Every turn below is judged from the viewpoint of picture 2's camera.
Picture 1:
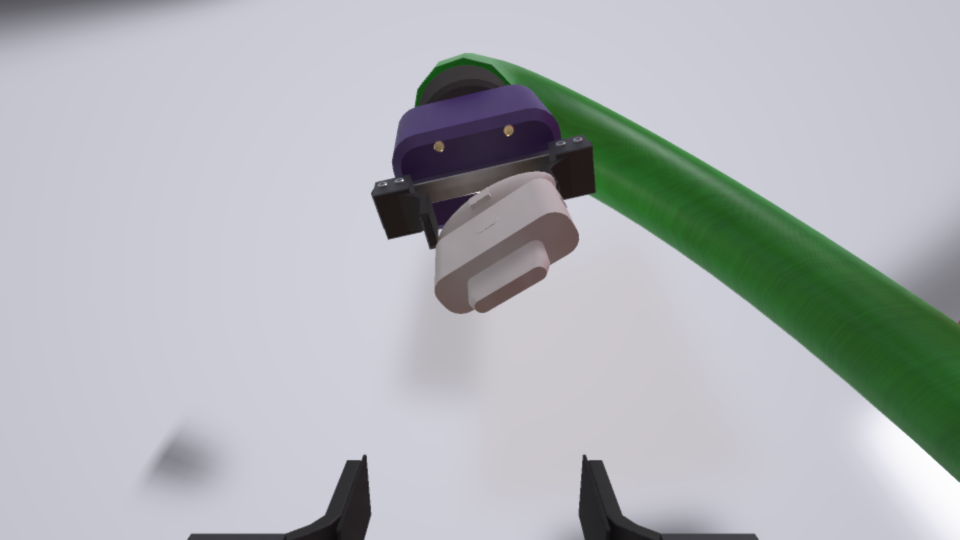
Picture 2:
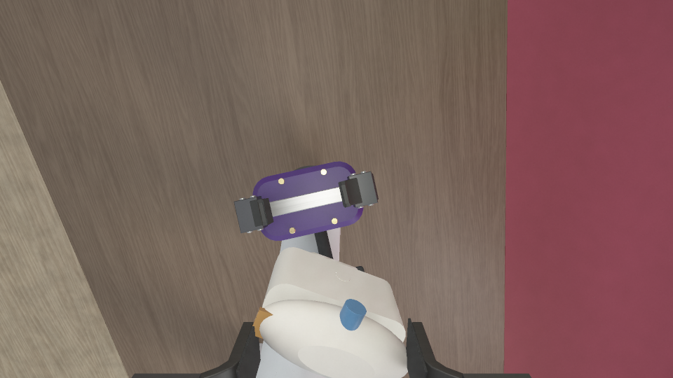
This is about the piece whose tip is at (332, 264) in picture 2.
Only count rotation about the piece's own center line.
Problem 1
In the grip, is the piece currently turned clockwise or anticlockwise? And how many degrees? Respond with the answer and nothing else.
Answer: 23° clockwise
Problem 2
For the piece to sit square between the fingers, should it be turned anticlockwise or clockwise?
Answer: Anticlockwise
